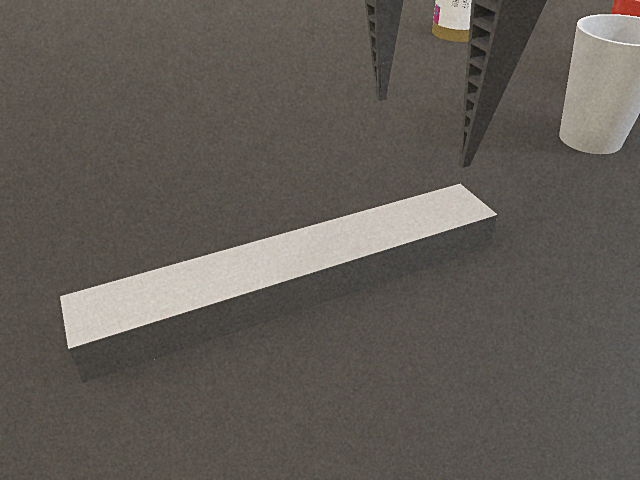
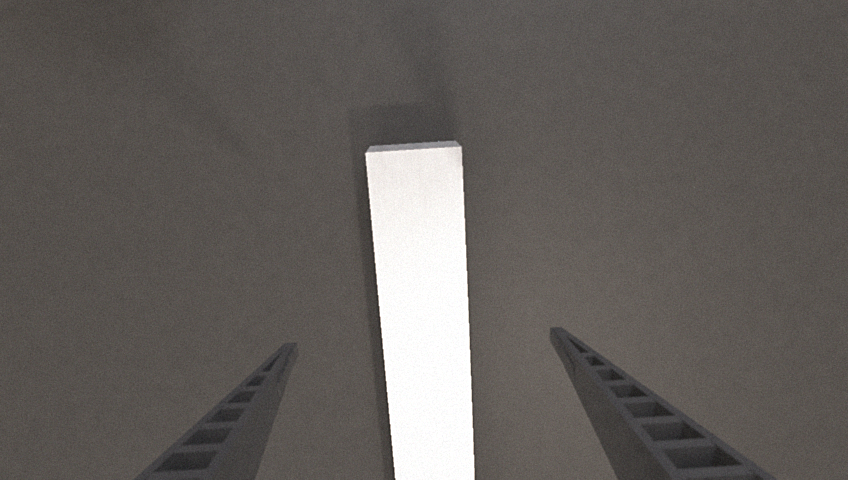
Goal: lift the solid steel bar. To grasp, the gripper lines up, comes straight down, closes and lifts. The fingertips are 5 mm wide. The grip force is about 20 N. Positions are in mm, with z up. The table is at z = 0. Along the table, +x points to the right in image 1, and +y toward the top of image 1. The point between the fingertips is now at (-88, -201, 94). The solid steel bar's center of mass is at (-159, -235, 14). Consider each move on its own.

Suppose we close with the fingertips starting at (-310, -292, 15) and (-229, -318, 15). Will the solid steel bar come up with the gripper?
No.

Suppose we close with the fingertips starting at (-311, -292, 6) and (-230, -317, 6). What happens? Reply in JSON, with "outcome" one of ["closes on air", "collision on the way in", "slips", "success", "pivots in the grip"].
{"outcome": "slips"}

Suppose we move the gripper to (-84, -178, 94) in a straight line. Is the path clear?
Yes
